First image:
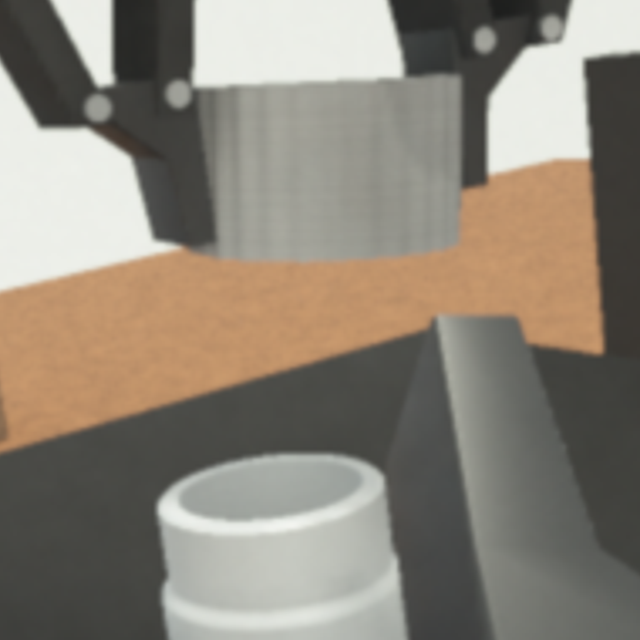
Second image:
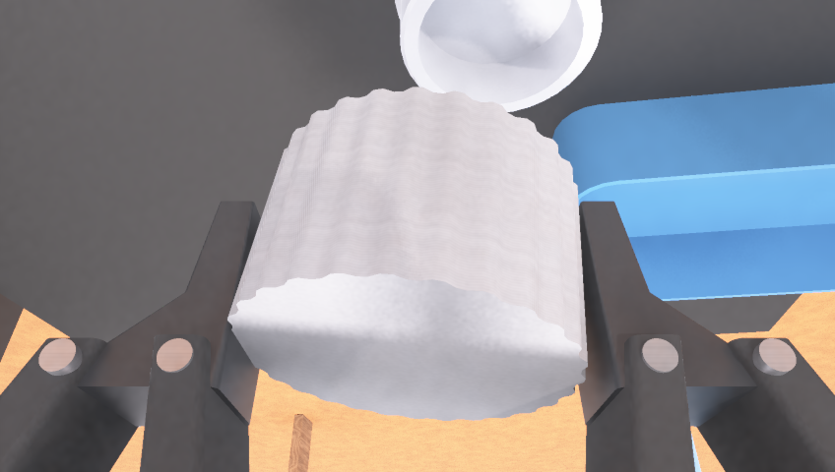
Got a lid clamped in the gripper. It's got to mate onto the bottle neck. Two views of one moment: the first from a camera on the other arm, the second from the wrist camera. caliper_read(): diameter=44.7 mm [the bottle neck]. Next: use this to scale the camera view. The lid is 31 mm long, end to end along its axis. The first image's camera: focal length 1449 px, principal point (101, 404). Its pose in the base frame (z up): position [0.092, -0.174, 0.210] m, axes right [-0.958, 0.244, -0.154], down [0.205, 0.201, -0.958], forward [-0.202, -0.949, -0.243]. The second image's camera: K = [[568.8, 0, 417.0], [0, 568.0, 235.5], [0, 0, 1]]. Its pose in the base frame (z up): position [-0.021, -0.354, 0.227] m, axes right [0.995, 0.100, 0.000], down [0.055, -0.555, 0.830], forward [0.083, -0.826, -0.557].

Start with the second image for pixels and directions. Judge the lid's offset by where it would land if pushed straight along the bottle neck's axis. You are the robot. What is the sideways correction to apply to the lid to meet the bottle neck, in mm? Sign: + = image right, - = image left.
+17 mm

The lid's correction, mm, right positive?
17 mm

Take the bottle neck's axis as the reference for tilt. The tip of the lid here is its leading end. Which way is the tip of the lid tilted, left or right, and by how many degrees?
Right, 6.4 degrees

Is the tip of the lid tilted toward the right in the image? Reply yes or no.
yes

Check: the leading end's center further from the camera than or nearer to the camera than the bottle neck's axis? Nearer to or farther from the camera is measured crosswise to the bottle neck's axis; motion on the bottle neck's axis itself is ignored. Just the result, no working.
Nearer

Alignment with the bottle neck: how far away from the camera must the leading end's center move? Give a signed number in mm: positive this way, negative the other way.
4

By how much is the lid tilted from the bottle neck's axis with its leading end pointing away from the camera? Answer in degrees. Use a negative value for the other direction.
1.4

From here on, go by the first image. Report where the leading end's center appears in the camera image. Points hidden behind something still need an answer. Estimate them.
(321, 244)

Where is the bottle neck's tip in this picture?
(269, 488)

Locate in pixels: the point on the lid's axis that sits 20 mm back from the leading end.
(320, 138)

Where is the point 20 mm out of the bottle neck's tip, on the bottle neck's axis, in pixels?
(256, 391)

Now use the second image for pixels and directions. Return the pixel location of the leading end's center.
(426, 201)

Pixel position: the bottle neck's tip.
(499, 43)

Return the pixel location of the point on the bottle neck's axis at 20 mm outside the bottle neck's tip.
(507, 106)

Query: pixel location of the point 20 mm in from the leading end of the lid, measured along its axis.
(412, 301)

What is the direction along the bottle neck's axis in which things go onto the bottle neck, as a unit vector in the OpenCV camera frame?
[0.00, -0.83, 0.56]

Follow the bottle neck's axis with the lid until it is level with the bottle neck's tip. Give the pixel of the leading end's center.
(424, 37)

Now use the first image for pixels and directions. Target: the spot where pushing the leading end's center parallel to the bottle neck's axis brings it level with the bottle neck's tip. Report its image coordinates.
(348, 470)

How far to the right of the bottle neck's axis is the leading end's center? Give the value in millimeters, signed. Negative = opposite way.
16

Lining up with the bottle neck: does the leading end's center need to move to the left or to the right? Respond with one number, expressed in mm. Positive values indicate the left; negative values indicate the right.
16

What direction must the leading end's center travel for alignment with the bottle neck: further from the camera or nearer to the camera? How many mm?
Nearer, 6 mm

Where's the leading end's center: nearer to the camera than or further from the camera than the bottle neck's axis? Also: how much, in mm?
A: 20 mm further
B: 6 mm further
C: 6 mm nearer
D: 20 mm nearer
B
